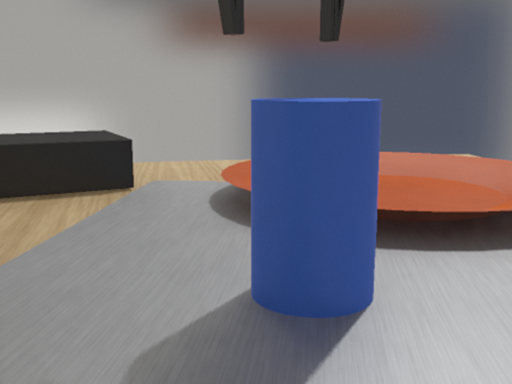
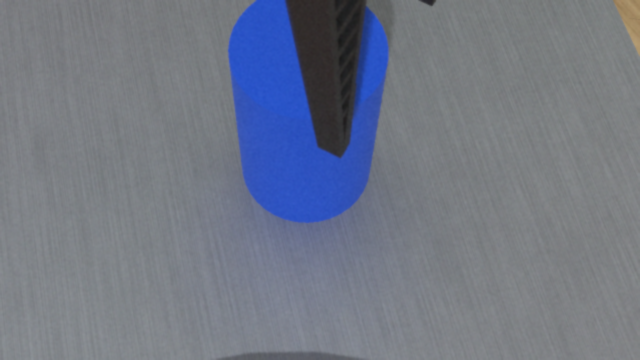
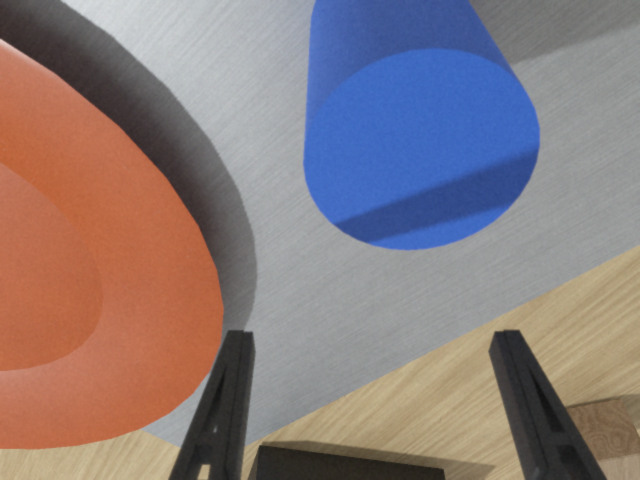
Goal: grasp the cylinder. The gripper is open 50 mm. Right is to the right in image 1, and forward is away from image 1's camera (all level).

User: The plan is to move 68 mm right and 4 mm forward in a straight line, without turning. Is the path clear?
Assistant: Yes.
